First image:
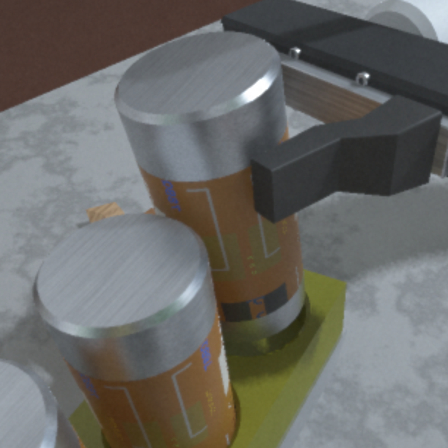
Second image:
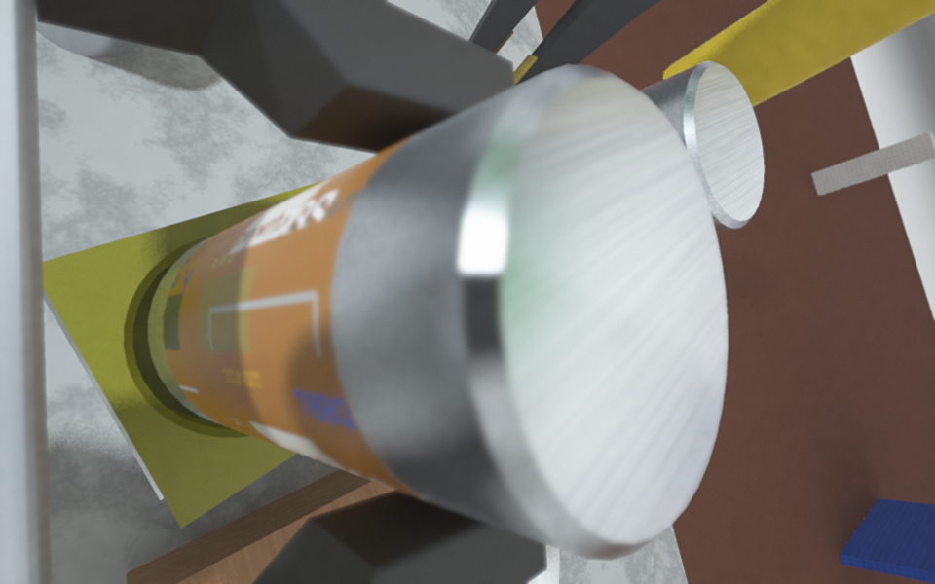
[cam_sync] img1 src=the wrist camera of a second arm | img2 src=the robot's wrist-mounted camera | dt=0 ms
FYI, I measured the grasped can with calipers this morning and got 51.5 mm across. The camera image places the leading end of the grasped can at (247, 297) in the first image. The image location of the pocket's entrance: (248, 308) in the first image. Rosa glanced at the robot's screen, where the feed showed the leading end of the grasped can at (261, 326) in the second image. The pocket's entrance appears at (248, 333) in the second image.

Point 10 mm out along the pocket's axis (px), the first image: (247, 293)
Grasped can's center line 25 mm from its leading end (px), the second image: (303, 324)
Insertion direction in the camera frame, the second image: [-0.63, 0.07, 0.77]
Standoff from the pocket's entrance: 9.1 mm
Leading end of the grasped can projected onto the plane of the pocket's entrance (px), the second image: (251, 327)
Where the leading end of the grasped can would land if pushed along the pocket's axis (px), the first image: (249, 311)
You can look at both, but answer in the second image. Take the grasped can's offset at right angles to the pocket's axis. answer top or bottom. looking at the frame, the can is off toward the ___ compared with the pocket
top
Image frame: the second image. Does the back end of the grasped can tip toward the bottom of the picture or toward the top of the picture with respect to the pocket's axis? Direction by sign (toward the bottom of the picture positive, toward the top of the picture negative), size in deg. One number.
0
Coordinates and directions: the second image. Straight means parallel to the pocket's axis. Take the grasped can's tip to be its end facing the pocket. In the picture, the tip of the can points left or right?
left
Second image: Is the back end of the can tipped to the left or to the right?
right
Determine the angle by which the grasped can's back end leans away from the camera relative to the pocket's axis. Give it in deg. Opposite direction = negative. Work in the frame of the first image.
-3
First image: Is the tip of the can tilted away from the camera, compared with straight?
Yes
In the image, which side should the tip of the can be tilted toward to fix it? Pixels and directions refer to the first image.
Left
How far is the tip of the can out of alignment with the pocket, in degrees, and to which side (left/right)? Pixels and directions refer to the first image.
5 degrees, right
